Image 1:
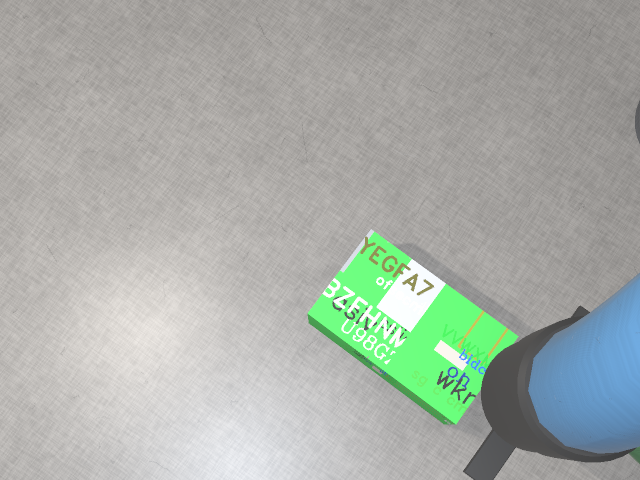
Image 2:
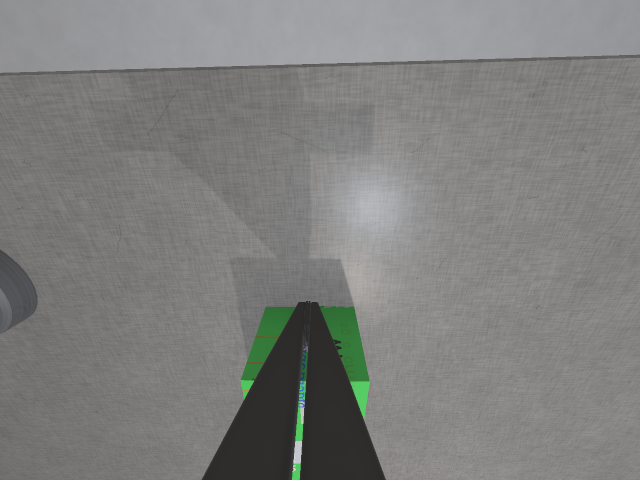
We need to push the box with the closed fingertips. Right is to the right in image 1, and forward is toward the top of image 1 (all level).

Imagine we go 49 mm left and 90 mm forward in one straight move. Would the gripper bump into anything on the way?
Yes
